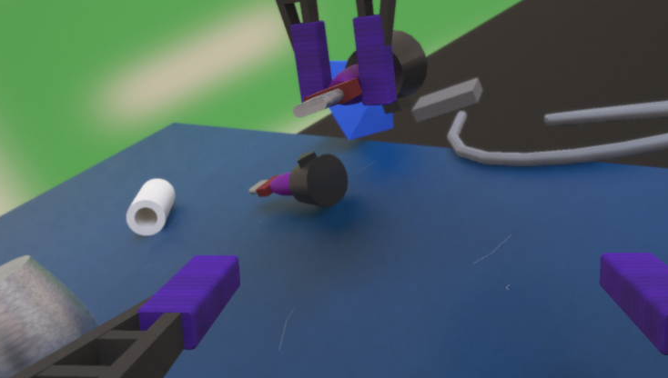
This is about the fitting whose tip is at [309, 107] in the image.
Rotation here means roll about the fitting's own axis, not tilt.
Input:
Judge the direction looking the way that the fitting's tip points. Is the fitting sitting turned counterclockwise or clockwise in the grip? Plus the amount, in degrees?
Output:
clockwise, 15°

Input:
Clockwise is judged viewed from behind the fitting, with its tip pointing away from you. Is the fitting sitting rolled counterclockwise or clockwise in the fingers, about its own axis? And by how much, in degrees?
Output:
clockwise, 15°

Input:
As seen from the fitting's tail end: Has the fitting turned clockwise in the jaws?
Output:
yes

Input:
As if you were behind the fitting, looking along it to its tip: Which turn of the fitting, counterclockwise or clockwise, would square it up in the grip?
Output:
counterclockwise
